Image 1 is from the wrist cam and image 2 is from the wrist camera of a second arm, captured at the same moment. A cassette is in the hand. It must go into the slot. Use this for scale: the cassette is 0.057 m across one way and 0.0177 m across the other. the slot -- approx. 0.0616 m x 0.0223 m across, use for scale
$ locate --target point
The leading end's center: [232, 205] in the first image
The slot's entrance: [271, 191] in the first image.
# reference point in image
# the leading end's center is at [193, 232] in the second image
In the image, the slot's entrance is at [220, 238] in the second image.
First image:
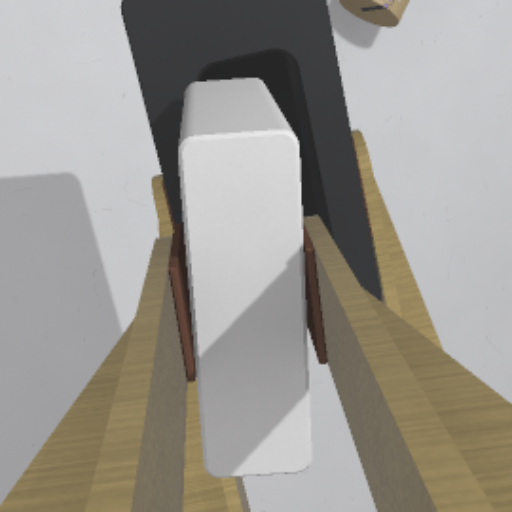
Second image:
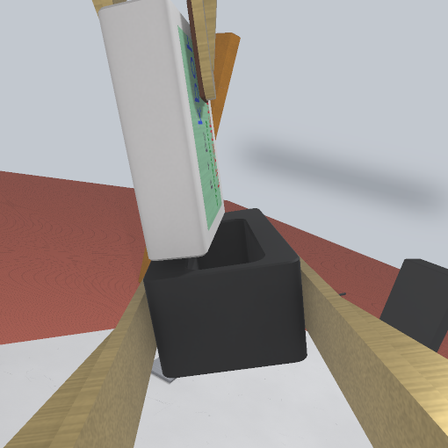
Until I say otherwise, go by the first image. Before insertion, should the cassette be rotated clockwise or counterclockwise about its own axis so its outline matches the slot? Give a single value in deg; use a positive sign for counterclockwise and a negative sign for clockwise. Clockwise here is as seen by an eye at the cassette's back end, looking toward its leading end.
9.0
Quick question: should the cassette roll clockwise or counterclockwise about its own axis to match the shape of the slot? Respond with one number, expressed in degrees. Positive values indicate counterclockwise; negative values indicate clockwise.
9.0
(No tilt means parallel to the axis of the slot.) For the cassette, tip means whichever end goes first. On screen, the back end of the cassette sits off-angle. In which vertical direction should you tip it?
Up
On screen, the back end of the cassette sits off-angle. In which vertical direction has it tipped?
Down
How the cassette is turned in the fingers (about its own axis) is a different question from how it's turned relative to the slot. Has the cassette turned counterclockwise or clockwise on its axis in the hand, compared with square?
Clockwise
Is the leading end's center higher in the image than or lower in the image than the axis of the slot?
Lower
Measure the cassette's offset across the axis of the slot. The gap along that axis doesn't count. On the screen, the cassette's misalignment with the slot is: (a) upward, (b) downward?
(b) downward
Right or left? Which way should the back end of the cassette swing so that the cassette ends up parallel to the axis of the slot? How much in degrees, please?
Left, 0.3 degrees
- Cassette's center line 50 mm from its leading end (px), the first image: [244, 283]
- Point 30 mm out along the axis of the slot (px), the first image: [283, 225]
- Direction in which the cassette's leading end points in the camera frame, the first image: [-0.01, -0.29, 0.96]
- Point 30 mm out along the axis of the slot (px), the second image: [208, 152]
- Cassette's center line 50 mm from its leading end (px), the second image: [168, 78]
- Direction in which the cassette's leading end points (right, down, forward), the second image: [0.15, 0.93, 0.32]
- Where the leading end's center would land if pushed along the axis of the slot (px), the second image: [195, 242]
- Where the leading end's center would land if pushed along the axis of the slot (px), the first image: [232, 201]
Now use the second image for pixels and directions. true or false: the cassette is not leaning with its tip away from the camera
false
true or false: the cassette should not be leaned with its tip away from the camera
true
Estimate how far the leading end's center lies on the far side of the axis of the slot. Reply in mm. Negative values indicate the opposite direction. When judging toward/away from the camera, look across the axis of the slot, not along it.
0
